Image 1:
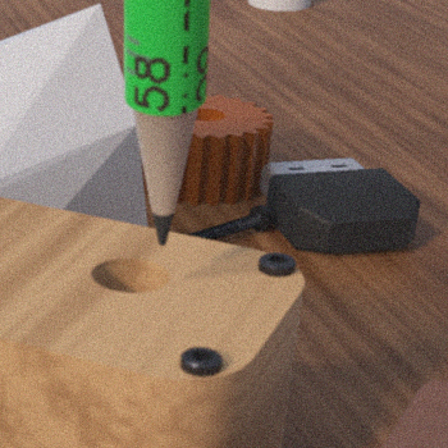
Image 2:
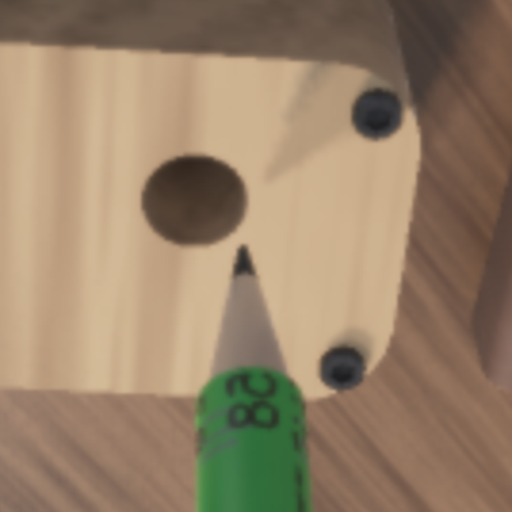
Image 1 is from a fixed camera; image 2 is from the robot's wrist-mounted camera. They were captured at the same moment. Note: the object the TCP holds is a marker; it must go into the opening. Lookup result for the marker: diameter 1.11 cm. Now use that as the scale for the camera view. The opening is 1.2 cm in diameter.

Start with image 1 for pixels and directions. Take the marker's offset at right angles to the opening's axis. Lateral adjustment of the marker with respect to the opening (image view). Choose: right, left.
Left
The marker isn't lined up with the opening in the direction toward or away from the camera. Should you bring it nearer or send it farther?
Farther
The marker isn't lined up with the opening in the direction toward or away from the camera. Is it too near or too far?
Too near
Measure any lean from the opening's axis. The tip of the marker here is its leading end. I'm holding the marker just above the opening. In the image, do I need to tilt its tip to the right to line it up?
No
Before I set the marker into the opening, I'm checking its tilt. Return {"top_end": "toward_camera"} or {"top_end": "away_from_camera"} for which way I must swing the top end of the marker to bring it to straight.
{"top_end": "away_from_camera"}
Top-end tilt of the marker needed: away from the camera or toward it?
The top end needs tilting 9° away from the camera.
